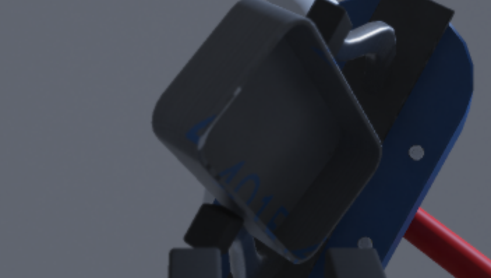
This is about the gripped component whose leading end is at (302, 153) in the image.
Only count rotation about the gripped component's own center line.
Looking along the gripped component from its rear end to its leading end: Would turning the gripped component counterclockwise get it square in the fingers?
No
